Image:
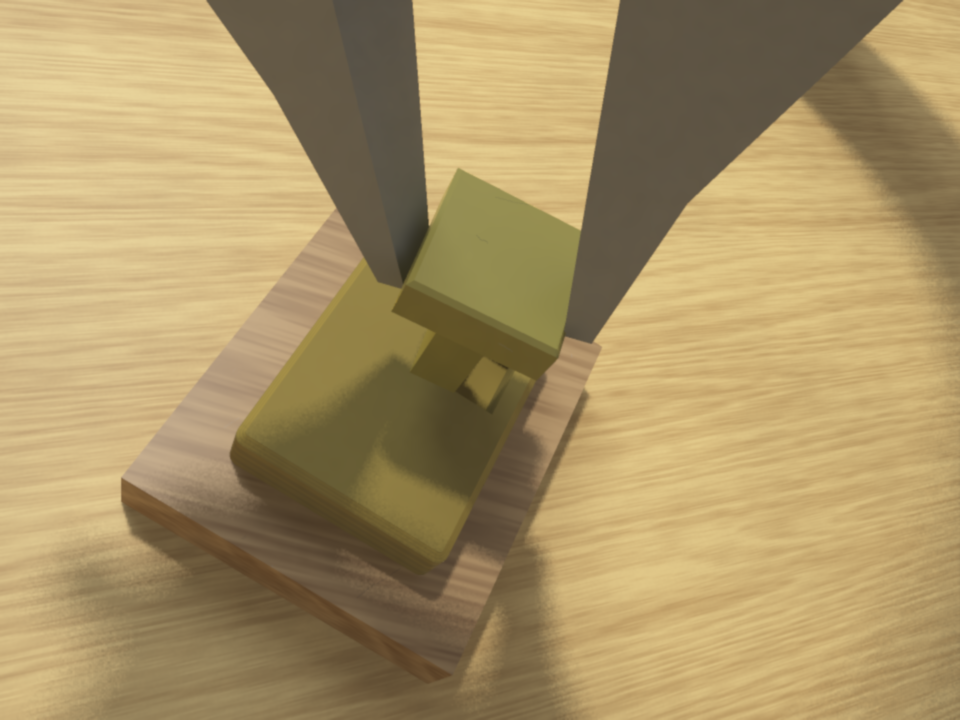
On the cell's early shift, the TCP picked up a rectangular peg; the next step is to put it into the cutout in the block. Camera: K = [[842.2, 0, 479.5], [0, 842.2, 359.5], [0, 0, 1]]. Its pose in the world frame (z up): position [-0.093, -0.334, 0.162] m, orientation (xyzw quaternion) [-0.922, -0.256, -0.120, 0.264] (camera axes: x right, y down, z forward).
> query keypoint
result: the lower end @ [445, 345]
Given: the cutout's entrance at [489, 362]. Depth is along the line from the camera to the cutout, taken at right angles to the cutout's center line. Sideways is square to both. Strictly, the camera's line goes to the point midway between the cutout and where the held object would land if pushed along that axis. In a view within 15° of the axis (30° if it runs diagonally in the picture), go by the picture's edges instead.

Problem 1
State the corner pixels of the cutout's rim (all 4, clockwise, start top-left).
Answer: [487, 312], [530, 340], [492, 414], [445, 385]
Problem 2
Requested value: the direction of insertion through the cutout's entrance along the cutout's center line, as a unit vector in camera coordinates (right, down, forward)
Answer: [-0.36, 0.43, 0.83]
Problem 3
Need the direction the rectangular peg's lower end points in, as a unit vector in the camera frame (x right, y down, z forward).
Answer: [-0.35, 0.43, 0.83]
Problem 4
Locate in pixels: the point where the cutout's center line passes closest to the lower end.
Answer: [501, 348]
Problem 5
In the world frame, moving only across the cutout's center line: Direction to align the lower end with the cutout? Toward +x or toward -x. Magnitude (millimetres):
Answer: +x, 11.7 mm
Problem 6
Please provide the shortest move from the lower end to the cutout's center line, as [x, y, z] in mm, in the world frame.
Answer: [11.7, 7.7, 0.0]
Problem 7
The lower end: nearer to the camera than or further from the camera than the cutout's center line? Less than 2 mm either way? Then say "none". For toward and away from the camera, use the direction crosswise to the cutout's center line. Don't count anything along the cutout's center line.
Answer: nearer
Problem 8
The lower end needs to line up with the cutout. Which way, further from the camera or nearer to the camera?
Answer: further
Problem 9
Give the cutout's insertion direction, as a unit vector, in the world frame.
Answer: [0.00, 0.00, -1.00]
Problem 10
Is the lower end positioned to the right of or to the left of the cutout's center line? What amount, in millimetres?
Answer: left, 10.6 mm
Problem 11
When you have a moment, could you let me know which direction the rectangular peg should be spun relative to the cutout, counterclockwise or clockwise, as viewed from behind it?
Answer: Clockwise
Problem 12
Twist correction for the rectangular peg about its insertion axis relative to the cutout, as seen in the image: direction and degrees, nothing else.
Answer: clockwise 8°
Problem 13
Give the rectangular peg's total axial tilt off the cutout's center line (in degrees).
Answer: 0°
